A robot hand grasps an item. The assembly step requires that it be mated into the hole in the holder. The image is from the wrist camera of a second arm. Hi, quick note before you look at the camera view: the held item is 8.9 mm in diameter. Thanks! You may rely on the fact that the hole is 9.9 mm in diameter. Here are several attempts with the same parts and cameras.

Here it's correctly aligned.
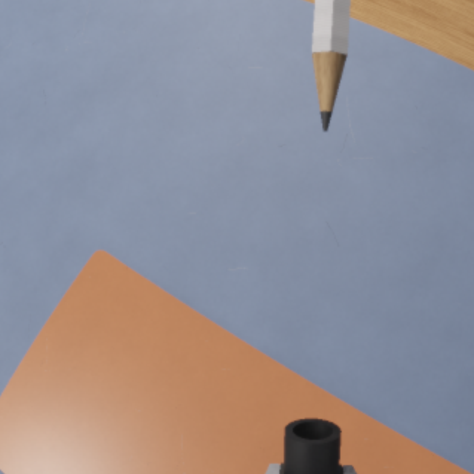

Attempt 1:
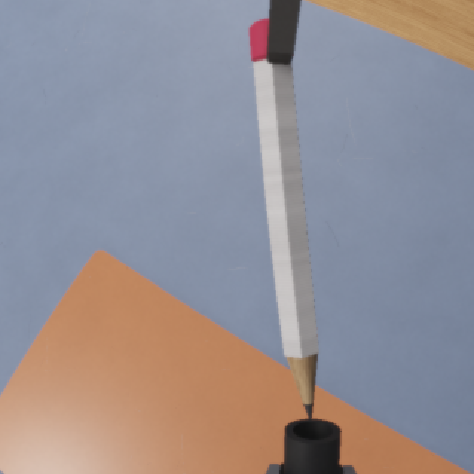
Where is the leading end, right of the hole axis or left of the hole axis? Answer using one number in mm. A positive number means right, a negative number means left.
-0.8
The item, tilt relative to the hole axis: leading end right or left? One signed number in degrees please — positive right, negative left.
8
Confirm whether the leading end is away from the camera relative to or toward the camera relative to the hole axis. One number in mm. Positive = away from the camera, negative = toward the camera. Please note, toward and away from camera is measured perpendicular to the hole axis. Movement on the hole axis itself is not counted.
-2.1
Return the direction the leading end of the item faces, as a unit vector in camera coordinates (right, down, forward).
[0.08, 0.96, 0.27]

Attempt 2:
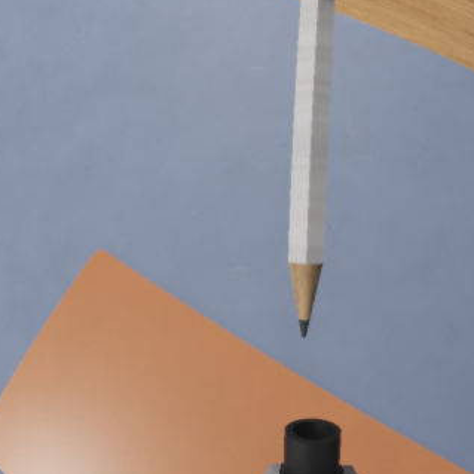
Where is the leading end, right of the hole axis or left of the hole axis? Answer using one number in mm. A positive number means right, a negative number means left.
-2.8
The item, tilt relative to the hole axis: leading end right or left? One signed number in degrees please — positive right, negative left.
0
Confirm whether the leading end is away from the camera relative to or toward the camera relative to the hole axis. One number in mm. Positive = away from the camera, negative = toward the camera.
-0.5
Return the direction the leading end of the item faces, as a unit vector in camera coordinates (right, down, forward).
[-0.04, 0.99, 0.15]

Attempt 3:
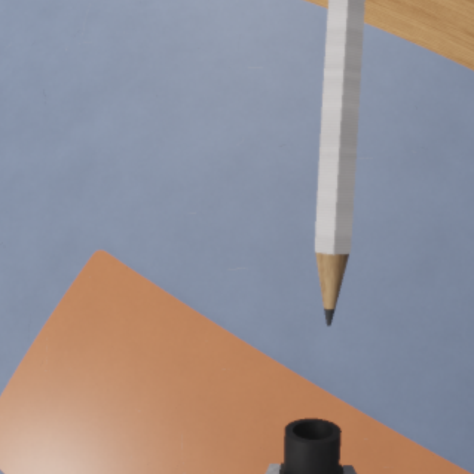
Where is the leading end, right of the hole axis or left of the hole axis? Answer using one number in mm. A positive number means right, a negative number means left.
2.8
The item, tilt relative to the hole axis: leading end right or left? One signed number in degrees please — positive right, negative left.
0
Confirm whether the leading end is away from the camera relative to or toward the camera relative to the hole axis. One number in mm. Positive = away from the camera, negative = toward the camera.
0.2
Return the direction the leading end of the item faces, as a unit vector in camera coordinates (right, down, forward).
[-0.06, 0.97, 0.24]

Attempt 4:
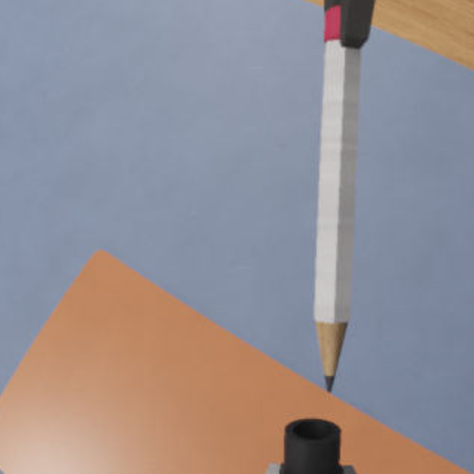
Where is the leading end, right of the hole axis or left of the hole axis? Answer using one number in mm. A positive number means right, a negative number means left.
3.5
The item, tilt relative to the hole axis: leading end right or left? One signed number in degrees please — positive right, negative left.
0
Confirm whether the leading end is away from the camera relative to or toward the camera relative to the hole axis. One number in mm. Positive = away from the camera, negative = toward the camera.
-1.7
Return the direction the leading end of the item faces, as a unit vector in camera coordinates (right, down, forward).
[-0.04, 0.99, 0.14]

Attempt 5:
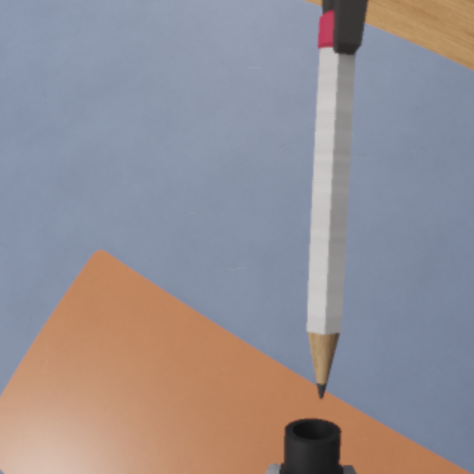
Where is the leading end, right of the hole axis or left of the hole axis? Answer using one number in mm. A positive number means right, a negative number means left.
1.7
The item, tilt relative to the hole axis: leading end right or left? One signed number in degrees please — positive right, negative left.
0
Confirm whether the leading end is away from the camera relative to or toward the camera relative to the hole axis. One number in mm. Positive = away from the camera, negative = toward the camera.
0.2
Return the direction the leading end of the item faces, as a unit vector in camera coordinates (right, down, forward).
[-0.05, 0.98, 0.20]

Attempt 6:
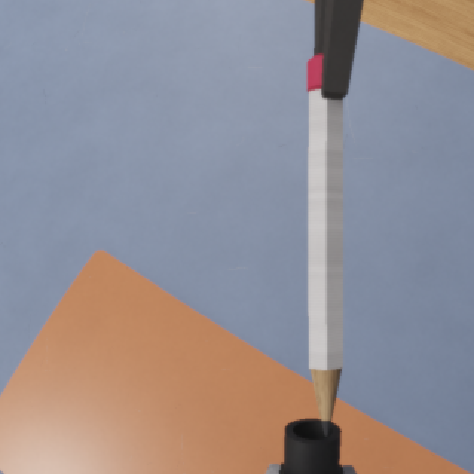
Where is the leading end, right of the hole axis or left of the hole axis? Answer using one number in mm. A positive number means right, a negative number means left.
3.3
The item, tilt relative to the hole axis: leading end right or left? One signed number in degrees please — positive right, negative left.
3
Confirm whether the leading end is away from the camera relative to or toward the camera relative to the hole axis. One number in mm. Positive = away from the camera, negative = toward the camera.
-3.4
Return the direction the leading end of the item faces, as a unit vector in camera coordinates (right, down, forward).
[0.00, 1.00, 0.08]

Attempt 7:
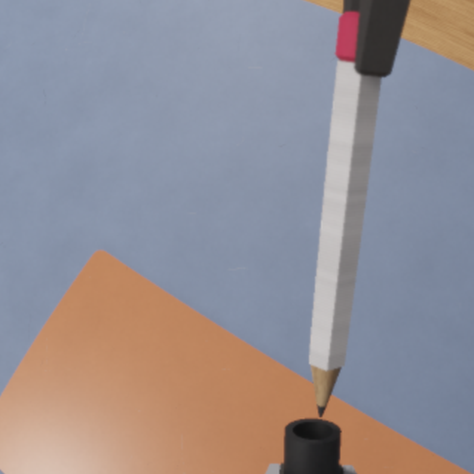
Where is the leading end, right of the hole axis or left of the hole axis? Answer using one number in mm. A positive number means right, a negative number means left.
1.8
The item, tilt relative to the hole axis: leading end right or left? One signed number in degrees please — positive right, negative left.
-3
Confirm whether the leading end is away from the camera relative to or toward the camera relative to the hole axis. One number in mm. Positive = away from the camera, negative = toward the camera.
0.2
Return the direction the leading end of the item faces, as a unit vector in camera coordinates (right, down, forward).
[-0.11, 0.88, 0.47]
